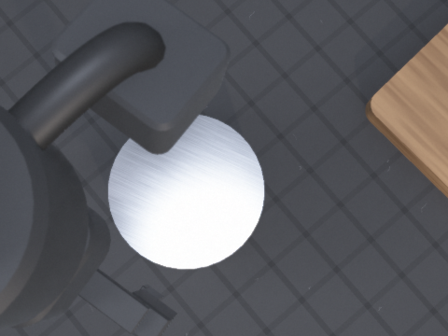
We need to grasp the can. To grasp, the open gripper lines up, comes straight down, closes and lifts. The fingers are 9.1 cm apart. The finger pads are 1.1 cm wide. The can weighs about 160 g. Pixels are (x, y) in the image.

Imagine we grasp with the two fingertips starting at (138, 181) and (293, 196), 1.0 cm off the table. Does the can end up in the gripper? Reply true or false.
false
